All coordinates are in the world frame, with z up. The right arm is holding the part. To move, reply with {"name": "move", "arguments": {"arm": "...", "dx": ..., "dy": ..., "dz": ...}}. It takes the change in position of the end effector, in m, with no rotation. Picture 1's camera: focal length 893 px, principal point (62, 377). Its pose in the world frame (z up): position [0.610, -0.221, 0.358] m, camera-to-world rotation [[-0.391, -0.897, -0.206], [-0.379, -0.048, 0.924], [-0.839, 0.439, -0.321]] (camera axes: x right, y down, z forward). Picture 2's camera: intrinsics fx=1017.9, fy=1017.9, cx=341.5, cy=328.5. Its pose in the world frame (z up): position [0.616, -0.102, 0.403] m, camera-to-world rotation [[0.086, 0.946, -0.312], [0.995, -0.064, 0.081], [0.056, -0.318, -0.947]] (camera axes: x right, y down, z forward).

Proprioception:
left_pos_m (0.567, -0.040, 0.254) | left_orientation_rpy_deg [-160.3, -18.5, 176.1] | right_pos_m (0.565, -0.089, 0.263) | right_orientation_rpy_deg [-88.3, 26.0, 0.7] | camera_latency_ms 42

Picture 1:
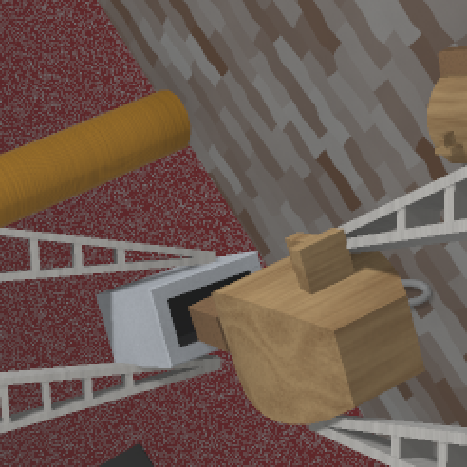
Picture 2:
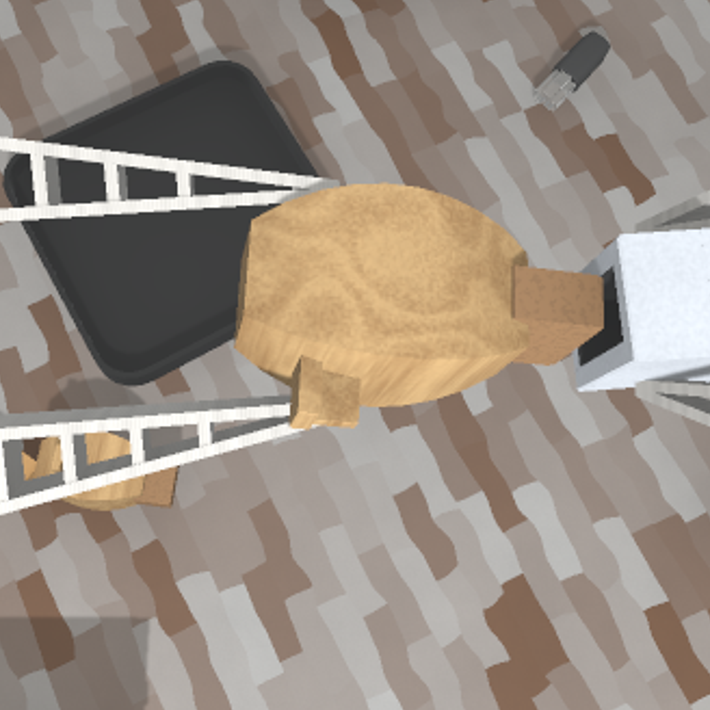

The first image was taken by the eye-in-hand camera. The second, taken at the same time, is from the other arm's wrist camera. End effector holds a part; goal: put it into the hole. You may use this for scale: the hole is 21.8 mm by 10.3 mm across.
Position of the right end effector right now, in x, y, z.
(0.565, -0.089, 0.263)
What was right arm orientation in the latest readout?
[-88.3, 26.0, 0.7]
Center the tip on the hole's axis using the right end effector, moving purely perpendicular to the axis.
{"name": "move", "arguments": {"arm": "right", "dx": 0.000, "dy": 0.000, "dz": 0.002}}
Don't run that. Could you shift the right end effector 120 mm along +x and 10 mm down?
{"name": "move", "arguments": {"arm": "right", "dx": 0.120, "dy": 0.000, "dz": -0.010}}
